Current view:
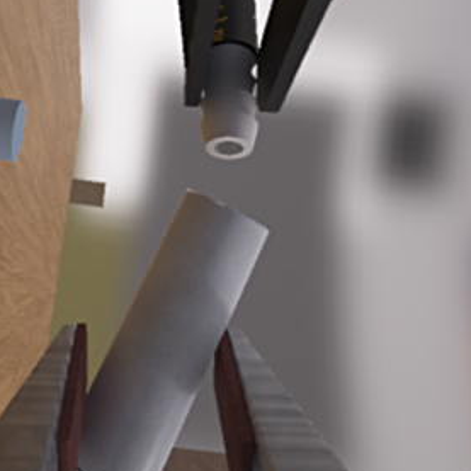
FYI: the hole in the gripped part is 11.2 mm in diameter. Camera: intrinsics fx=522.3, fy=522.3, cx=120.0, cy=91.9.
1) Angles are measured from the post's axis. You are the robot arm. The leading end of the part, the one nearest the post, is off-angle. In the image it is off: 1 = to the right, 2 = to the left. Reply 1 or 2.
1
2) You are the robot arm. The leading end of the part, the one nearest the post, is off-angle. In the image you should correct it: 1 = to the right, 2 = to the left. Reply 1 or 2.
2
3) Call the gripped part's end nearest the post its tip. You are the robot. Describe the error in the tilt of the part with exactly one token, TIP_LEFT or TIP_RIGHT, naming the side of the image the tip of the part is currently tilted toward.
TIP_RIGHT
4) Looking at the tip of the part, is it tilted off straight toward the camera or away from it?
Toward
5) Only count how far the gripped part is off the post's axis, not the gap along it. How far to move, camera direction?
4.0 mm toward the camera.
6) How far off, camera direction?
4.0 mm too far from the camera.
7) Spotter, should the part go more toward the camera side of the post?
Yes
